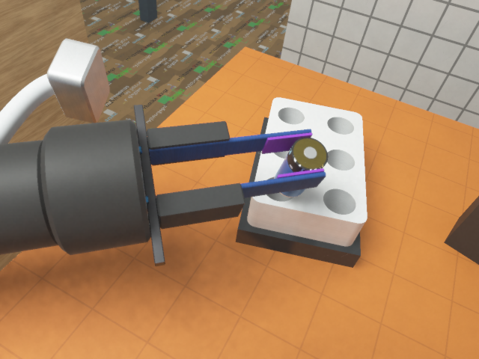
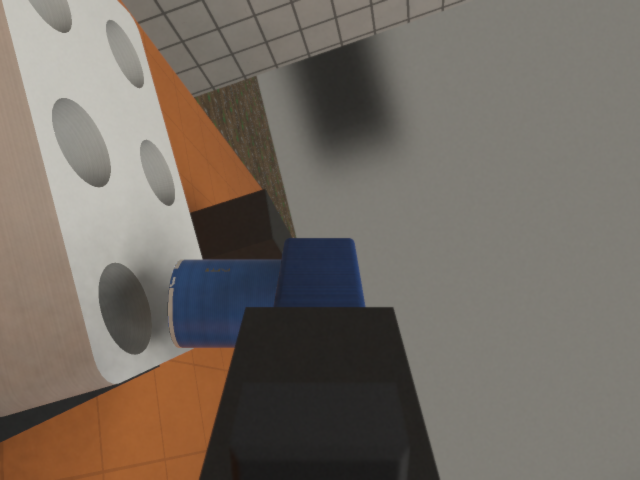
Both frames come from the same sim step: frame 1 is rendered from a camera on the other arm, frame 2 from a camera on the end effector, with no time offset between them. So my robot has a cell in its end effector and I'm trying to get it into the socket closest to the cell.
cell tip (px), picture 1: [289, 182]
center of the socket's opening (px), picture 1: [279, 188]
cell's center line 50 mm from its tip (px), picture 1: [310, 153]
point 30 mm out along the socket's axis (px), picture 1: [286, 163]
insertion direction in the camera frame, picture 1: [-0.10, 0.67, 0.74]
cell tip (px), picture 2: [179, 303]
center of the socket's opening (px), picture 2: [127, 307]
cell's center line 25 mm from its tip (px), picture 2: [264, 303]
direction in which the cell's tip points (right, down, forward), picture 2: [-1.00, 0.00, 0.00]
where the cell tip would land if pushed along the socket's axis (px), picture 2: [140, 315]
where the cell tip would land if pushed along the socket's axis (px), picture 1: [286, 192]
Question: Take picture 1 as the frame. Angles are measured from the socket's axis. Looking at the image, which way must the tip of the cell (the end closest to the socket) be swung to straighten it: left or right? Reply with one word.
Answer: right
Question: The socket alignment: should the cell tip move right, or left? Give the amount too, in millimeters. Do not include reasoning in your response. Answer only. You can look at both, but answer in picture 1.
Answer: left, 6.5 mm
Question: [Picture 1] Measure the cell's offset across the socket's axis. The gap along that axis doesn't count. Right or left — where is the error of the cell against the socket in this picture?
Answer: Right
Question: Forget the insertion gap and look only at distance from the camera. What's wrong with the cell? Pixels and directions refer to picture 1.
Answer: Too close to the camera.
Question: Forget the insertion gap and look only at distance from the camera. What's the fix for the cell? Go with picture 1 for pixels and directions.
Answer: Move it away from the camera.
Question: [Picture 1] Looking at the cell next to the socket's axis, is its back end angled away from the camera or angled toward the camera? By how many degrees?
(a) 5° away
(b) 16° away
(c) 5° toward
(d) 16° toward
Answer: d
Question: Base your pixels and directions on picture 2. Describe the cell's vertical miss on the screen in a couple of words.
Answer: Too far down
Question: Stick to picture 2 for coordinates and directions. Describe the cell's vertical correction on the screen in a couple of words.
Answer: Move it up
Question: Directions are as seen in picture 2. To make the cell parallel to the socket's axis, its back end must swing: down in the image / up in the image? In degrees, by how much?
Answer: up, 17°
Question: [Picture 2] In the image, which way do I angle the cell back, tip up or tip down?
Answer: Tip down
